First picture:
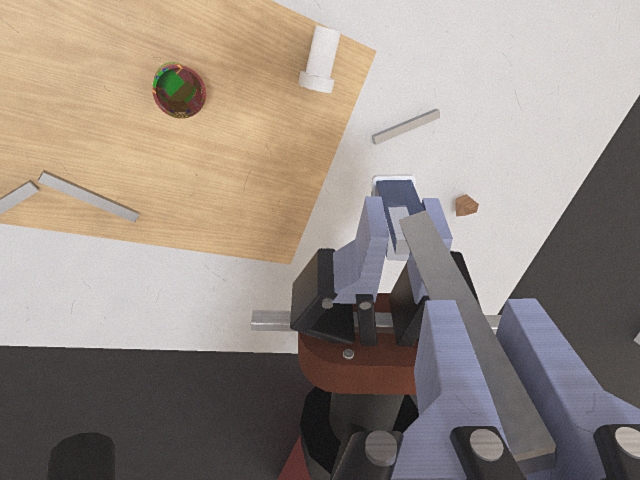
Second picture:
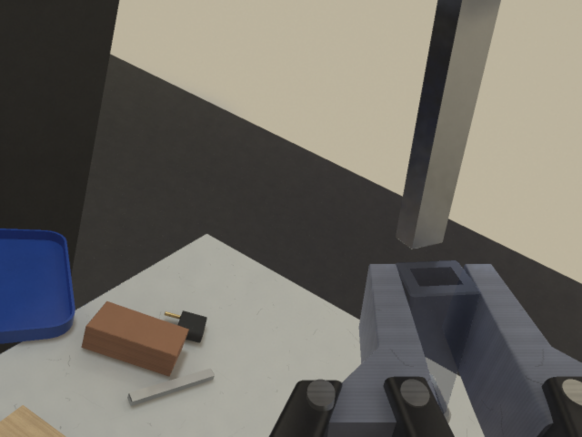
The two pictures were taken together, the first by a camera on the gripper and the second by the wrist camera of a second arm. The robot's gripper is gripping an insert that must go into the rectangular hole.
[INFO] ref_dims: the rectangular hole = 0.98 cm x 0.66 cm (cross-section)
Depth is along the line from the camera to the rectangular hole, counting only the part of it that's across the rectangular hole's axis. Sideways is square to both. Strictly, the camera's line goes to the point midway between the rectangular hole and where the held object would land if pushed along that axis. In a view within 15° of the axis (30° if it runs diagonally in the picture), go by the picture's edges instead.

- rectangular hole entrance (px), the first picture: [409, 247]
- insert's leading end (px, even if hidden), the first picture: [414, 221]
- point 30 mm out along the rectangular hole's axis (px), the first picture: [427, 305]
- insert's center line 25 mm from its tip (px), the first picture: [434, 264]
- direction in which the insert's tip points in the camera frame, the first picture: [-0.05, -0.53, 0.85]
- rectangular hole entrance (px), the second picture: [435, 276]
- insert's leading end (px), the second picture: [418, 241]
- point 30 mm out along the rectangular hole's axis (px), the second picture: [463, 148]
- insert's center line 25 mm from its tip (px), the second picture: [438, 143]
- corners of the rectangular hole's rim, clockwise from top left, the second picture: [409, 268], [450, 266], [463, 284], [419, 286]
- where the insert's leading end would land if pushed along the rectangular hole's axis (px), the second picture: [417, 247]
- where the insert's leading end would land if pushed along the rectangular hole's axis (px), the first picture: [413, 218]

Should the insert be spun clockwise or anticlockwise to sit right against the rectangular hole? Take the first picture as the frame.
clockwise

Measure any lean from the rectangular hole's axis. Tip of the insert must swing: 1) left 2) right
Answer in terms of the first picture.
2

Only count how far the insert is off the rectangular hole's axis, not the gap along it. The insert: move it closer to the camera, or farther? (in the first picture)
Farther

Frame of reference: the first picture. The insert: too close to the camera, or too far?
Too close

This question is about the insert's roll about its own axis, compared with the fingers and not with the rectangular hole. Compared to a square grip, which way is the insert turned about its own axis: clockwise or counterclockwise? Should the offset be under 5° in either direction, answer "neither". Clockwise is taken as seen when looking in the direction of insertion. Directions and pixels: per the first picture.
counterclockwise

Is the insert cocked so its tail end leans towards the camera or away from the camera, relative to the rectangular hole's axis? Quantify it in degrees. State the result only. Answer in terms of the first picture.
1° towards
